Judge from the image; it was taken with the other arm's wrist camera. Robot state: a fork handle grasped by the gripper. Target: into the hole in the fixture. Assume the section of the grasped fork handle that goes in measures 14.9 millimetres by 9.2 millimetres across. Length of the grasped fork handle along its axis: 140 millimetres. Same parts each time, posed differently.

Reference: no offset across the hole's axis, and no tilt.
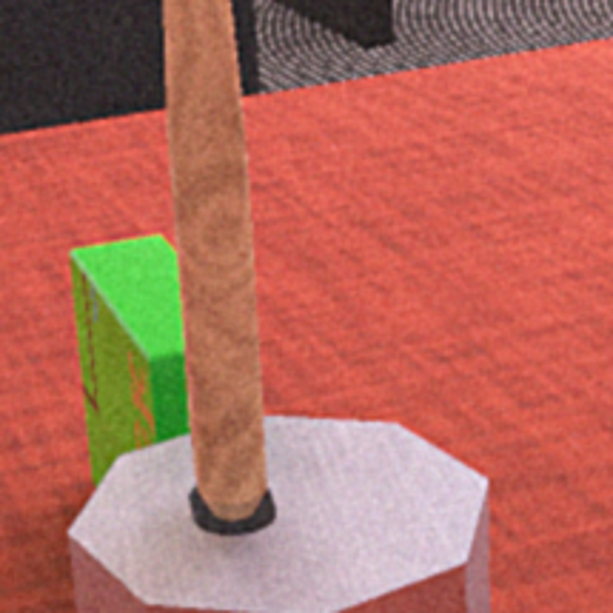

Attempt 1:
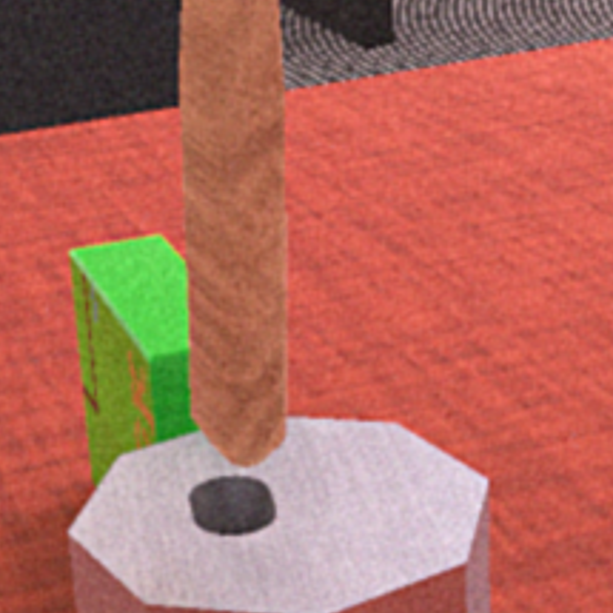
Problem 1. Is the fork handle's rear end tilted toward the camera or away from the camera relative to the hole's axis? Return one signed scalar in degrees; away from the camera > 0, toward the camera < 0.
-11
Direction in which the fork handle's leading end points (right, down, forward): [0.01, 0.84, 0.54]

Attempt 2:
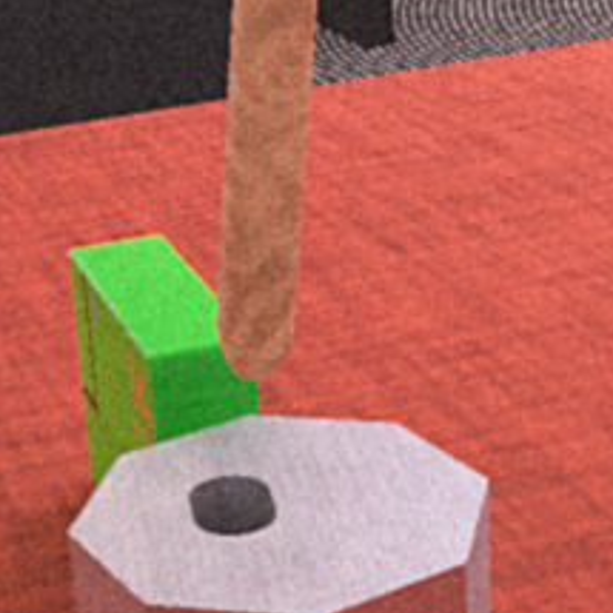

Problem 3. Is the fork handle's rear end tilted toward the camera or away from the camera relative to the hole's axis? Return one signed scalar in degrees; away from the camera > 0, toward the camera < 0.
1
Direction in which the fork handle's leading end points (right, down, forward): [-0.06, 0.94, 0.34]
